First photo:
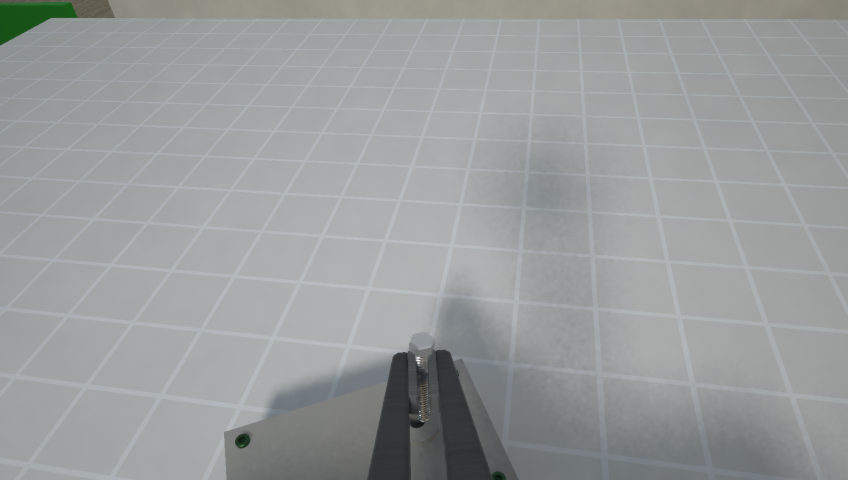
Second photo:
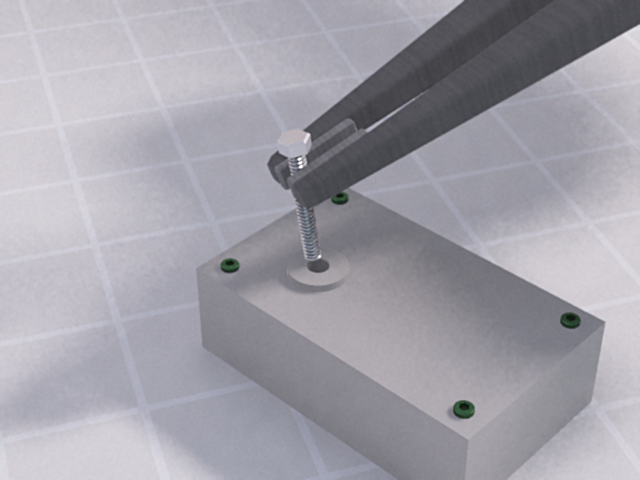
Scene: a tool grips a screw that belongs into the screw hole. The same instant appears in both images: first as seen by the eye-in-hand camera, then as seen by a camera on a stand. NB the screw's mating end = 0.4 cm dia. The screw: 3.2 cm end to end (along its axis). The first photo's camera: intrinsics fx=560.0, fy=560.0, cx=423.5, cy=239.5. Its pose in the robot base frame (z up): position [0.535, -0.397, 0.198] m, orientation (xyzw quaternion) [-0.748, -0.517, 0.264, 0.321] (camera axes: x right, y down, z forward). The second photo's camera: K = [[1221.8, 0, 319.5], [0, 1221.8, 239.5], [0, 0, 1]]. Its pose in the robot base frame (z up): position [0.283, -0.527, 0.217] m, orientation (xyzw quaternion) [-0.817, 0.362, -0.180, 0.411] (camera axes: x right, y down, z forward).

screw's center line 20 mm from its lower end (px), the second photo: x=301, y=184
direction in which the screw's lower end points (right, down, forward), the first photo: [0.02, 0.82, 0.57]
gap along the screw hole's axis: 1 mm
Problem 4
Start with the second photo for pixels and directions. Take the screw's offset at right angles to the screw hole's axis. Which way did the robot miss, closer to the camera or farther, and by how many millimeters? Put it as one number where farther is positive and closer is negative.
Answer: +2 mm
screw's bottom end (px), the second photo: x=312, y=256
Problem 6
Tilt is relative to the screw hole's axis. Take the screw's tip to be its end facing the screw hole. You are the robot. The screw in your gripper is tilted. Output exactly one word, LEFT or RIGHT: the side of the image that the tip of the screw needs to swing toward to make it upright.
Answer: LEFT
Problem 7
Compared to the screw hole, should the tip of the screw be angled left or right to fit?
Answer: Left.
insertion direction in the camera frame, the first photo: [0.06, 0.75, 0.65]
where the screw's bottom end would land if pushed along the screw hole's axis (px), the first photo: x=424, y=419
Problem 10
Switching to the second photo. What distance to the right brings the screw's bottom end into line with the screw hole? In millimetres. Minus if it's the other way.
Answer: 1
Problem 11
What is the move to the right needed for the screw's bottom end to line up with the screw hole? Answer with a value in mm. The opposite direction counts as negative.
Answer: 1
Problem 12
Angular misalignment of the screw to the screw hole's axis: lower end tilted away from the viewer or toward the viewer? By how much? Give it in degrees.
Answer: 1° away
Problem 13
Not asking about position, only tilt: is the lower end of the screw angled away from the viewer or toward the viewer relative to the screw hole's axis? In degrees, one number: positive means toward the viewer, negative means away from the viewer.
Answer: -1
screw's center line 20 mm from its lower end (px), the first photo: x=422, y=371
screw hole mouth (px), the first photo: x=416, y=420
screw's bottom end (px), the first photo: x=423, y=417
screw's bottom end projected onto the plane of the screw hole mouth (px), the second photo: x=312, y=260
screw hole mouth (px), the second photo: x=318, y=265
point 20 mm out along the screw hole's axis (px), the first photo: x=411, y=381
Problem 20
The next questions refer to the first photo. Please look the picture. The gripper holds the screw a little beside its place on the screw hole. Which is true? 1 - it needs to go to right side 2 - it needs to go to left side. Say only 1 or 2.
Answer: 2
